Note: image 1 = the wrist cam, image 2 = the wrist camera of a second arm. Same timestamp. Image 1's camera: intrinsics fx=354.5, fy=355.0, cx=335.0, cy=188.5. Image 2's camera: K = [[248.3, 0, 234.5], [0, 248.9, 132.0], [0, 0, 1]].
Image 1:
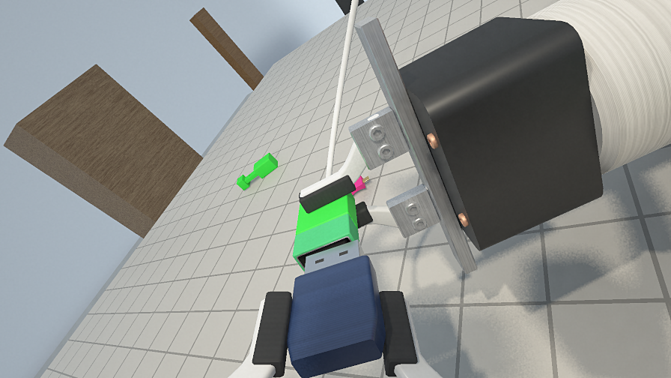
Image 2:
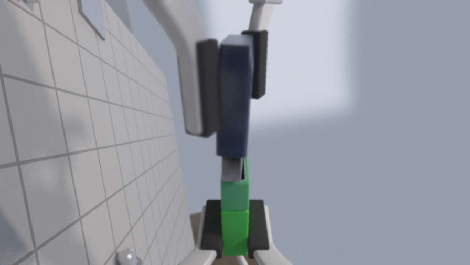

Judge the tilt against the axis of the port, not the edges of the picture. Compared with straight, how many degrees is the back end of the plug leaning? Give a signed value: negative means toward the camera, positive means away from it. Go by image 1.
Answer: -2.2°
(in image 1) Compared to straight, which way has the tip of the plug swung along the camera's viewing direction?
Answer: Away from the camera
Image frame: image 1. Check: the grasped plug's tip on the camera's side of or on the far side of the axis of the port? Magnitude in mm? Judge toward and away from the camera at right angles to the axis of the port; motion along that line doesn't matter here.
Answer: Camera's side, 0.9 mm
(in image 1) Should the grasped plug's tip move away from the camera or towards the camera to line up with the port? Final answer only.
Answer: Away
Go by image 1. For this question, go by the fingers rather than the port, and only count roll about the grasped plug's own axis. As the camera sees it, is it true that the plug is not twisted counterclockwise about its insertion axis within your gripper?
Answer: No
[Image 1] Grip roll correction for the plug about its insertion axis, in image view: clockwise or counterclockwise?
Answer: clockwise
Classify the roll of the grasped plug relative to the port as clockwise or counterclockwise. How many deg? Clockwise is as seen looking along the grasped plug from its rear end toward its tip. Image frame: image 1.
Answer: Clockwise, 4.8 deg
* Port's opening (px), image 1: (326, 253)
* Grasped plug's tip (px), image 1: (334, 254)
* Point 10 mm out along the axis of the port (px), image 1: (325, 274)
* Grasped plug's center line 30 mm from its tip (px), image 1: (335, 327)
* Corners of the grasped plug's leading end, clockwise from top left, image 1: (305, 256), (357, 239), (364, 252), (312, 268)
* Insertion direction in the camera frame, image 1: [-0.01, -0.50, 0.86]
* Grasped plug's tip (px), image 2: (233, 164)
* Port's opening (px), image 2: (235, 163)
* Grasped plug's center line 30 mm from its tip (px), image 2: (237, 74)
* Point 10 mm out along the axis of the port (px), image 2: (235, 137)
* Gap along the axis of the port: 1.4 mm
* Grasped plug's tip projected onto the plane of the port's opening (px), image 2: (233, 167)
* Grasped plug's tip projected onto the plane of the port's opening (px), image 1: (334, 251)
